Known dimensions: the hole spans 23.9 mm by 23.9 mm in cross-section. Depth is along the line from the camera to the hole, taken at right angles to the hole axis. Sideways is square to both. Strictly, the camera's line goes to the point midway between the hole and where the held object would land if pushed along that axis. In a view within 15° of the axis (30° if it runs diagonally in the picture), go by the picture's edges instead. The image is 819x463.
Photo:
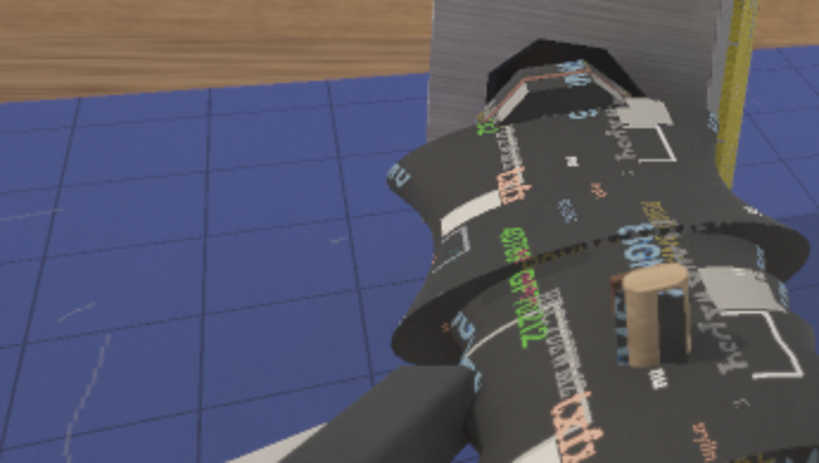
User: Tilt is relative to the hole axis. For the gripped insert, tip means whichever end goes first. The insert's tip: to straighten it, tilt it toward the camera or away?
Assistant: Toward, by 17°.
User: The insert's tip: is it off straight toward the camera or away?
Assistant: Away, by 17°.
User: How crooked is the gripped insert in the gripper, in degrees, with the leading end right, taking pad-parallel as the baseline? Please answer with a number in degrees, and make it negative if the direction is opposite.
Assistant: -25
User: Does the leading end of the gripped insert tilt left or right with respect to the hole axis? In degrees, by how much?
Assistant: 18° left
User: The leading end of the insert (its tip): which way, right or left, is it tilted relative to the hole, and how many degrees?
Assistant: Left, 18°
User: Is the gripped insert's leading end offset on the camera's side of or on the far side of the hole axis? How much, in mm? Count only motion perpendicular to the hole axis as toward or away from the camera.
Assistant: 0 mm
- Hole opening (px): (565, 114)
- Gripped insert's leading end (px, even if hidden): (555, 130)
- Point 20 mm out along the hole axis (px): (526, 177)
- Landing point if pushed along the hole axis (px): (565, 115)
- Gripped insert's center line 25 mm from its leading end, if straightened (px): (502, 216)
